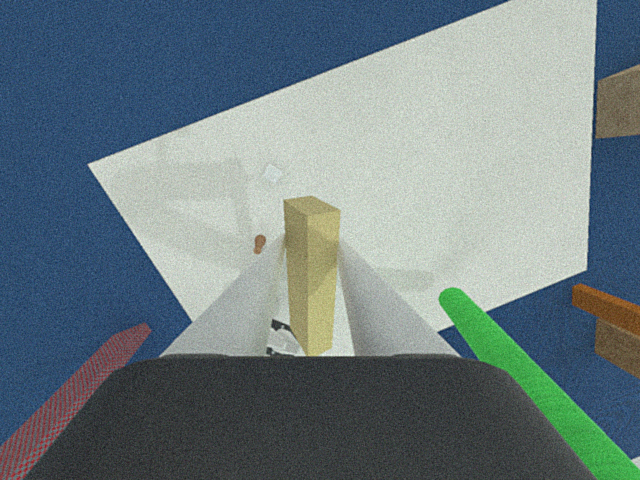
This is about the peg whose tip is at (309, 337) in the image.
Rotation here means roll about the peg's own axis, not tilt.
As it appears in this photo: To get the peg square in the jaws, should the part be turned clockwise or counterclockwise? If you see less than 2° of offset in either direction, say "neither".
Clockwise

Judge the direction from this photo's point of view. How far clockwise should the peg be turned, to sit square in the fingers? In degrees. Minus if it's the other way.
28
